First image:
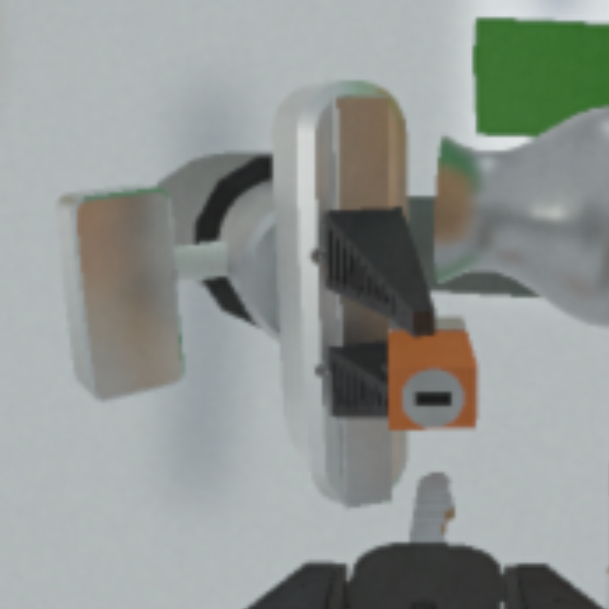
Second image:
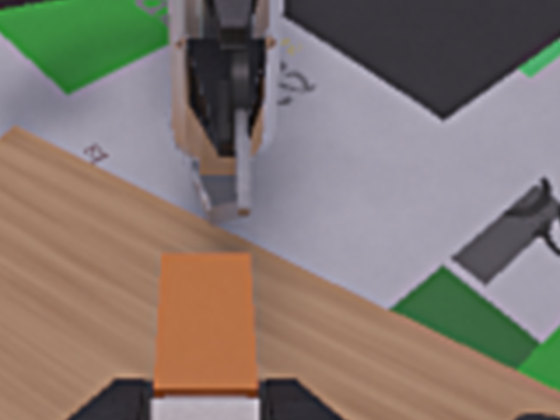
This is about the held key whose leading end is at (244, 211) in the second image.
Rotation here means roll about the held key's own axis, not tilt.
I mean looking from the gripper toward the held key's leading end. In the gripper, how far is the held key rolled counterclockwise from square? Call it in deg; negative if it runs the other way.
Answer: 0.0
